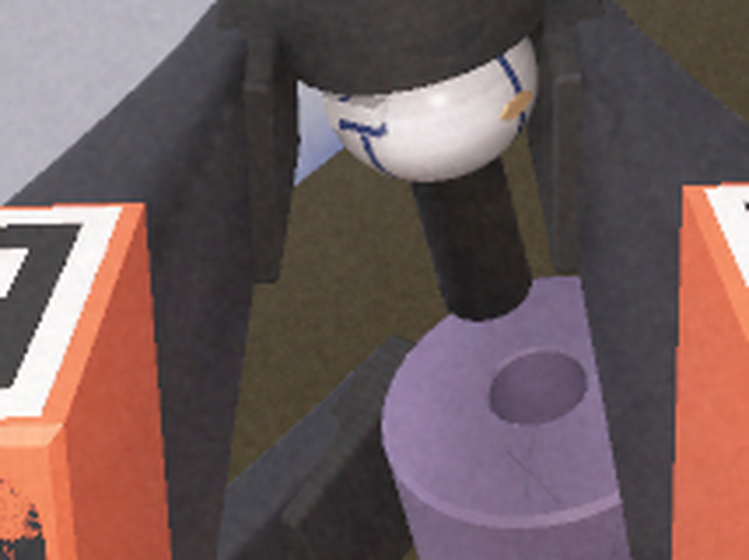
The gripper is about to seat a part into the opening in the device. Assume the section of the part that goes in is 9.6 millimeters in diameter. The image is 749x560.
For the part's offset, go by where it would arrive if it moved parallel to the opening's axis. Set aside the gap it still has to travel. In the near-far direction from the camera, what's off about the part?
It's too near the camera.
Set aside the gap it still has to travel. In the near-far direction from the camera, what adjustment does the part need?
Move it farther from the camera.
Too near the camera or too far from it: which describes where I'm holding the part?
Too near the camera.
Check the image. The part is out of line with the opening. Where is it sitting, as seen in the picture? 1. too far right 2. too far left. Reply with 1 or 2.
2
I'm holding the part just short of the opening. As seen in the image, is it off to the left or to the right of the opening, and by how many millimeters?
To the left, 2.5 mm
